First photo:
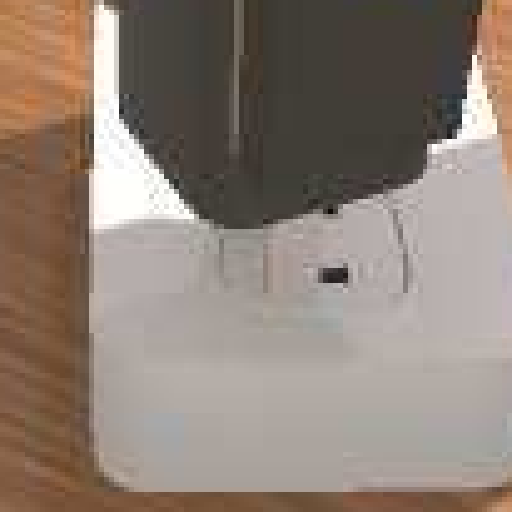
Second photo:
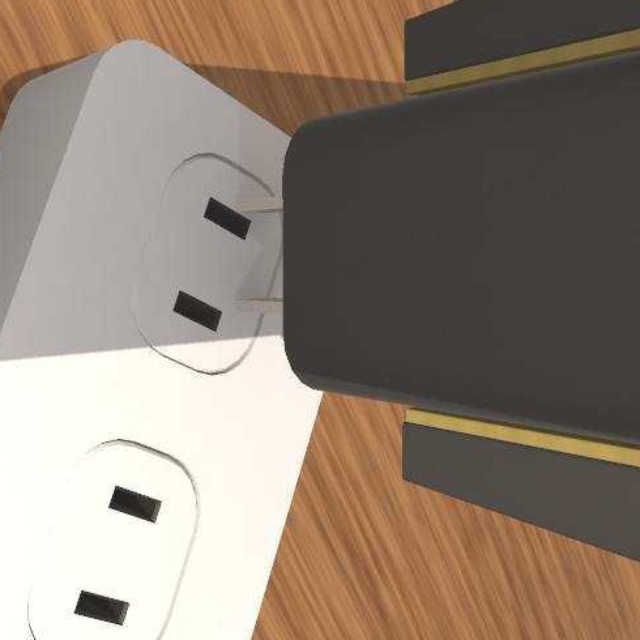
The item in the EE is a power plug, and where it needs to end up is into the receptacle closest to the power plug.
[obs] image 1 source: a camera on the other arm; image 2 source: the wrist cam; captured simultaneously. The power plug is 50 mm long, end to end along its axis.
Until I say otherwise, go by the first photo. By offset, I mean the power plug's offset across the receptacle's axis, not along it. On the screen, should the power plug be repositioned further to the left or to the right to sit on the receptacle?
It should be repositioned further to the right.
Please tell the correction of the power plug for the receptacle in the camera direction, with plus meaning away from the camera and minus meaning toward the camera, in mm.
+4.1 mm
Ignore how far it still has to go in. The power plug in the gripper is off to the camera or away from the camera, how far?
To the camera, 4.1 mm.
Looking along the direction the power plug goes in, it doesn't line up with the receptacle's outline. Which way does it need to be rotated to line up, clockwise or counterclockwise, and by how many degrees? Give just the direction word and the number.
clockwise 23
